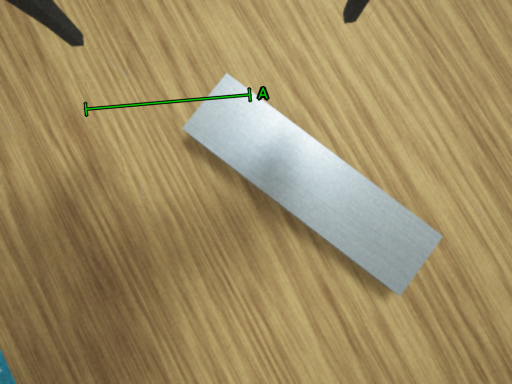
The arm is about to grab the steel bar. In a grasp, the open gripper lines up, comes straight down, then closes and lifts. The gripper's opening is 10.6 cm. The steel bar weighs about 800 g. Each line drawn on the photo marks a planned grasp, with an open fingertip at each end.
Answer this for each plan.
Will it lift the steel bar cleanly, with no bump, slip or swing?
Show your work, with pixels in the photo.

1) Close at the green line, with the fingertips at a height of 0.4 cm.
Open fingertips: (85, 109) and (249, 94)
Way in: a finger hits the steel bar at (251, 91).
Answer: No.
